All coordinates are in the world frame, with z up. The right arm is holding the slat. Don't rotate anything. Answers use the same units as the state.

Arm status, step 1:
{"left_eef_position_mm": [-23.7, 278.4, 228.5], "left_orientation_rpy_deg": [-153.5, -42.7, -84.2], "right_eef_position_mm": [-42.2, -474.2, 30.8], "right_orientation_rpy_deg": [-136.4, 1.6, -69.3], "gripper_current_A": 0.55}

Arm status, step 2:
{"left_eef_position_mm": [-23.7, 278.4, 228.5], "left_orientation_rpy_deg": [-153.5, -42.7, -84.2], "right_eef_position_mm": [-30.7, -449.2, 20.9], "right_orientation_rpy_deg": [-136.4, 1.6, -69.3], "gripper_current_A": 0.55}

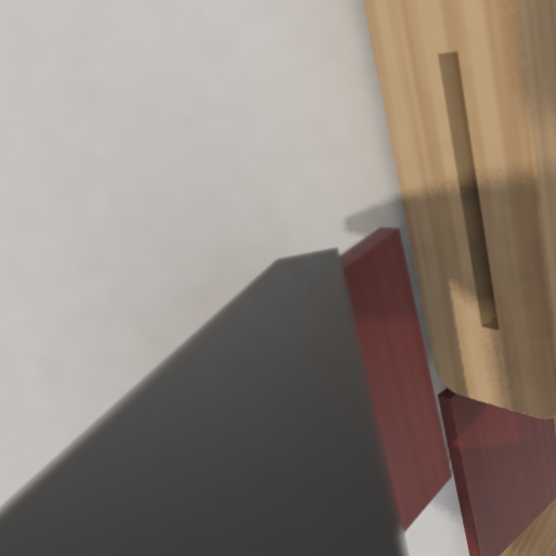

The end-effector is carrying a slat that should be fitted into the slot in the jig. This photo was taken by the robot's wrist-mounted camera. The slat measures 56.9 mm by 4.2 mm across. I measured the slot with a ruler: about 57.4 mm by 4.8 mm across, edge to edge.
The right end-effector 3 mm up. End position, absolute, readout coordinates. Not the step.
[-30.7, -449.2, 23.9]
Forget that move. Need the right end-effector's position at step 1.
[-42.2, -474.2, 30.8]
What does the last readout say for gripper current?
0.55 A
